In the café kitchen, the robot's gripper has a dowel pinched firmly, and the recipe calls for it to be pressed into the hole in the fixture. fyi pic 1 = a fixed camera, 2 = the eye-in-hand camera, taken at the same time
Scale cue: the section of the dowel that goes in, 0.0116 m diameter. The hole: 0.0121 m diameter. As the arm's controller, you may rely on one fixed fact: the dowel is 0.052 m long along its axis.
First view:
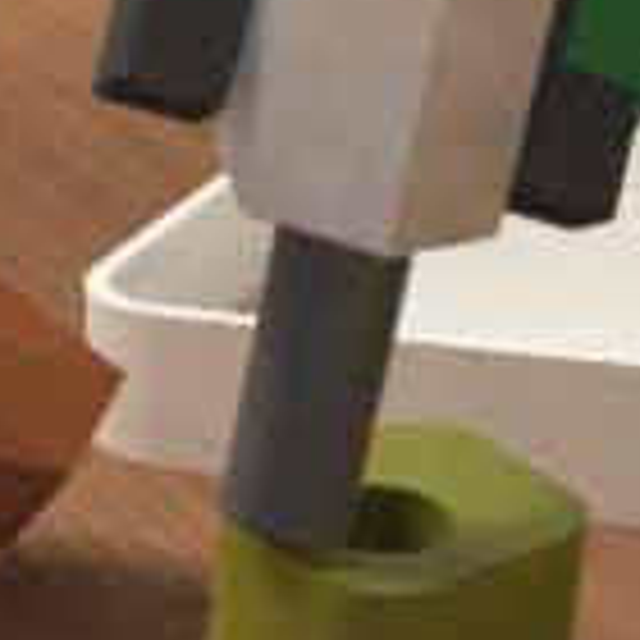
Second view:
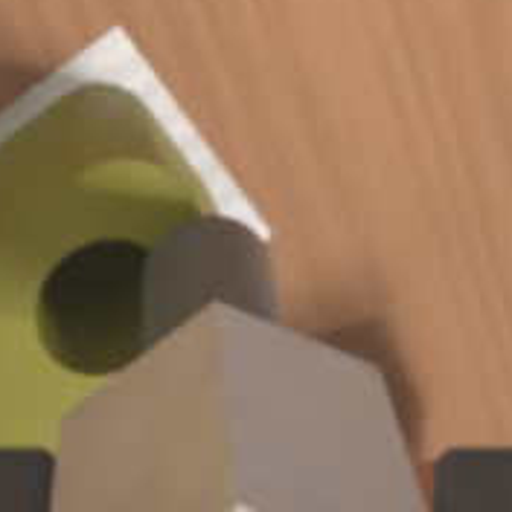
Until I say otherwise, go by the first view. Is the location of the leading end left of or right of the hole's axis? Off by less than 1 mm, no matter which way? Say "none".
left
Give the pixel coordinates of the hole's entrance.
(384, 519)
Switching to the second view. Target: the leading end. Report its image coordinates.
(208, 279)
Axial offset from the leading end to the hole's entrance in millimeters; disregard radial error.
2 mm
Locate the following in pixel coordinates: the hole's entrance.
(105, 307)
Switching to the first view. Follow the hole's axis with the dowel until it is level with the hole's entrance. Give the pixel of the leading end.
(284, 530)
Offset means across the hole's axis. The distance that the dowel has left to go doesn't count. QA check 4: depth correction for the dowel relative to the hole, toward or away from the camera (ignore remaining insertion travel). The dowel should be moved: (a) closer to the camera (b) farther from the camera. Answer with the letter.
b
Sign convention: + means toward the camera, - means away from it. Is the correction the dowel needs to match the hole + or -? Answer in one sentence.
The correction is -.
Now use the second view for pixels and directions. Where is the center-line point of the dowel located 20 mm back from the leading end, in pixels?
(221, 402)
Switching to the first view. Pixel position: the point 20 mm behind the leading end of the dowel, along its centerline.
(331, 300)
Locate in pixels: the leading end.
(285, 511)
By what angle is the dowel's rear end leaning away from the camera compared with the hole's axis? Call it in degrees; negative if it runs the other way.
+1
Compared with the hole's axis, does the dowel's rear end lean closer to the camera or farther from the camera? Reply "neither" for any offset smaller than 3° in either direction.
neither
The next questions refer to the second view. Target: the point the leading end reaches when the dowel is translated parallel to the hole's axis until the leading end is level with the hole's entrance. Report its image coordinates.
(205, 270)
